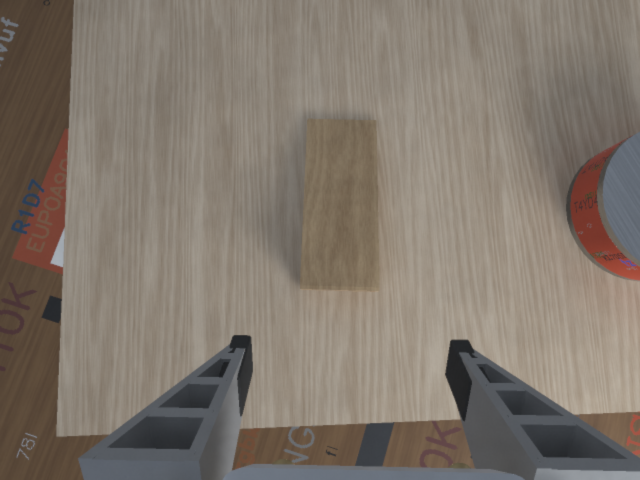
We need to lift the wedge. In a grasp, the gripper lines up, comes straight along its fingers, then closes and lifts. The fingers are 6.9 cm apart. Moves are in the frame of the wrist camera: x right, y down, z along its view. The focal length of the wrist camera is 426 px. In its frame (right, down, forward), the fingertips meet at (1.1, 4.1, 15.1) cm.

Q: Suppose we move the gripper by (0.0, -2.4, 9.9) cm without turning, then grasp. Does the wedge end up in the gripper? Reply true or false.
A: true

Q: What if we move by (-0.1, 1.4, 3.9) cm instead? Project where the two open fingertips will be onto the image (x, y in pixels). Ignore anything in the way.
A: (265, 361) and (419, 364)

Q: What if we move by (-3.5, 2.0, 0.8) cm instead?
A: (162, 400) and (346, 404)

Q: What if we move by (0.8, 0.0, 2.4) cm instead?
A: (281, 338) and (449, 341)

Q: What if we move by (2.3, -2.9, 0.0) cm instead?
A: (317, 271) and (512, 274)

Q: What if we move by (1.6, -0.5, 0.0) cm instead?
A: (297, 339) and (492, 343)

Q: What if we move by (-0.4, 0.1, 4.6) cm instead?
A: (259, 329) and (408, 332)

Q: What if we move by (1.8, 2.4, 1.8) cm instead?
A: (304, 401) and (478, 405)

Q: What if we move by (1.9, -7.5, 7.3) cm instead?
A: (309, 173) and (440, 175)
